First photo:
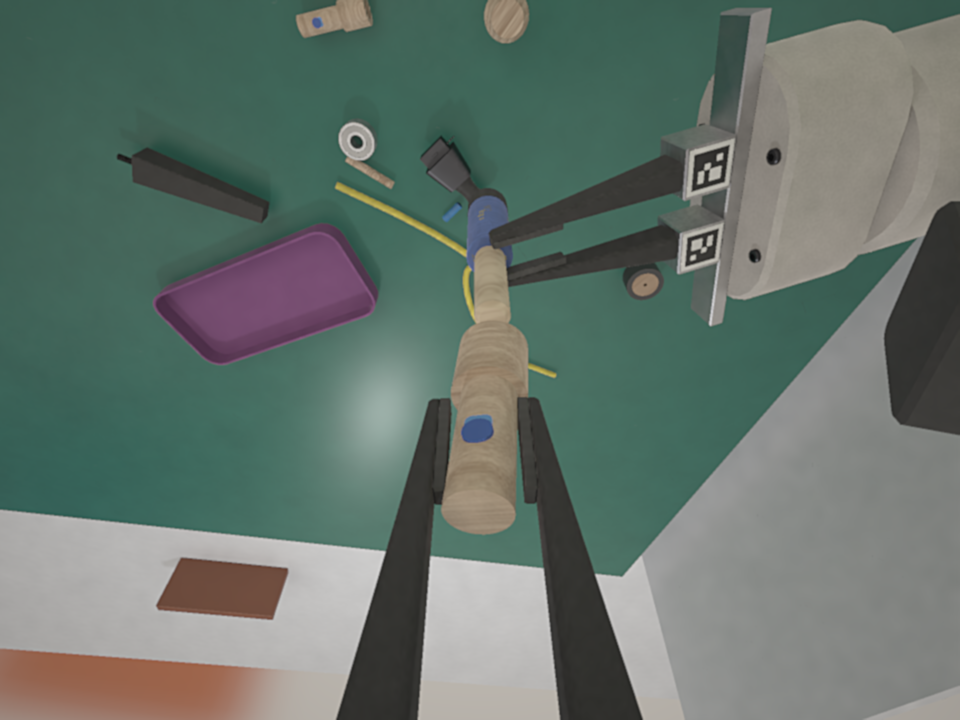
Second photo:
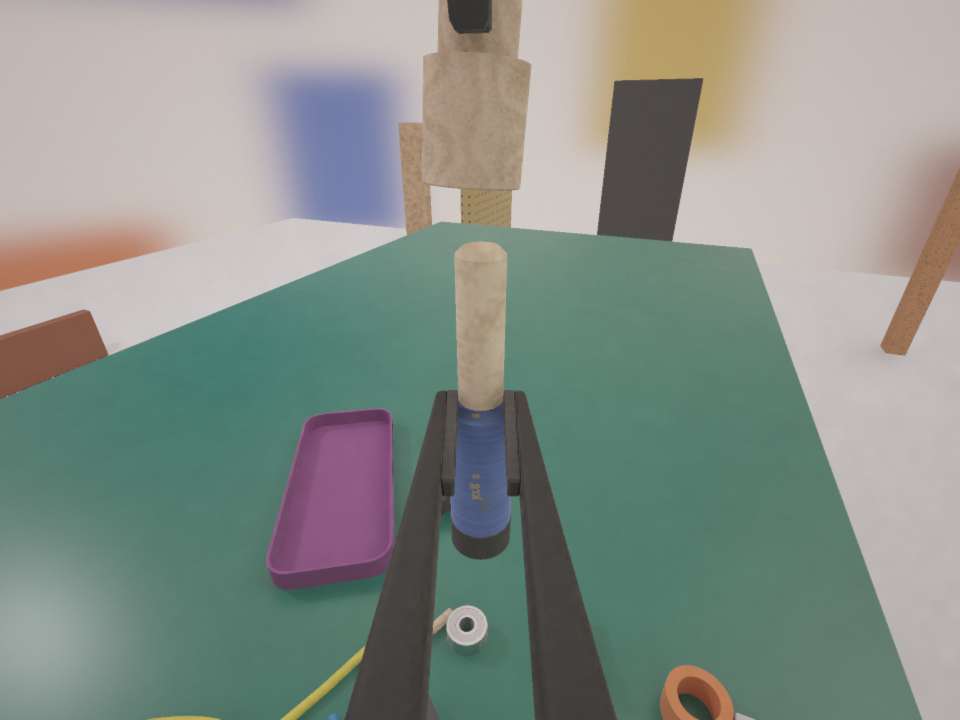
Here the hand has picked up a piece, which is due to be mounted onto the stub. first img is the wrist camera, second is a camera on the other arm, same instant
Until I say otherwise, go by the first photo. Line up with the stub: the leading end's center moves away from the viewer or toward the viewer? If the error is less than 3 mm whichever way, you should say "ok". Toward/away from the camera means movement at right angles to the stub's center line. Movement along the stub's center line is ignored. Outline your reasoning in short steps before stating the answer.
The first photo: leading end at (493, 348), stub at (492, 319)
The second photo: leading end at (471, 185), stub at (480, 246)
Let g be the gap along the axis, d the offset away from the first photo's camera, and s the offset to the right in the first photo
s ≈ 0.0 mm
In the first photo it looks 8.2 mm out along the axis: 0.57 g + 0.82 d = 8.2
In the second photo it looks 11.3 mm out along the axis: 0.97 g + 0.04 d - 0.26 s = 11.3
Solving: g = 11.6 mm, d = 2.0 mm
So: ok
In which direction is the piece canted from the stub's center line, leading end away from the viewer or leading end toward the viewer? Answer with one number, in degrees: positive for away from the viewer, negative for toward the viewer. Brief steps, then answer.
Leading end at (493, 348)
50 mm back along its center line: (479, 500)
If it were straight, that would be at (500, 507)
The difference has a component of 7.3 px toward the viewer
At about 2.92 px/mm, that's 7.3 / 2.92 = 2.5 mm
Its rear end leans asin(2.5 / 50) = 3° that way, so its leading end points away from the viewer
So: 3
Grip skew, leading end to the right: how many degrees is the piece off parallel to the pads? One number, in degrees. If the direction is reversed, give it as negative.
5
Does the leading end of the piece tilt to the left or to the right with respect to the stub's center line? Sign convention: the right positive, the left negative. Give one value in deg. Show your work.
Leading end at (493, 348)
50 mm back along its center line: (479, 500)
If it were straight, that would be at (500, 507)
The difference has a component of 20.9 px to the left
At about 5.15 px/mm, that's 20.9 / 5.15 = 4.1 mm
Its rear end leans asin(4.1 / 50) = 5° that way, so its leading end points to the right
So: 5
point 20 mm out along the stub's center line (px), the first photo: (494, 362)
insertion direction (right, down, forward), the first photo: [-0.01, -0.64, 0.77]
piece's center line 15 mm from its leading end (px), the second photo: (475, 96)
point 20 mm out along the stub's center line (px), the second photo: (480, 137)
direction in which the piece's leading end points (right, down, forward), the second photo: [-0.06, 0.91, 0.42]
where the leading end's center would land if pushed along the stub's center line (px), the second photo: (471, 246)
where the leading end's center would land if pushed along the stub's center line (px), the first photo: (492, 324)
